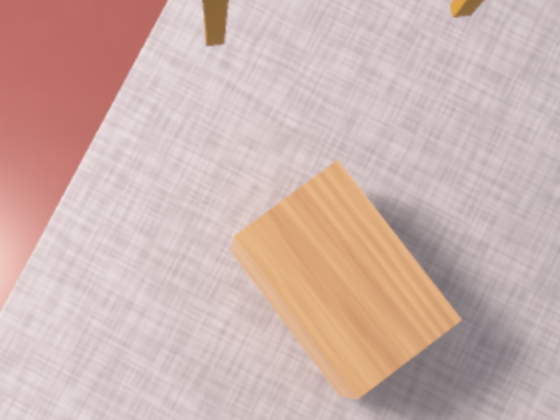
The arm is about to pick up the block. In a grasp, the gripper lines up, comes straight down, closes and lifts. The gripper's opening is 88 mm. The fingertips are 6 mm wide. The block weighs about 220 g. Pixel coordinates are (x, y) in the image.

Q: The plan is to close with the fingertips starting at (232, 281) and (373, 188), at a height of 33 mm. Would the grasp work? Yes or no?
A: Yes
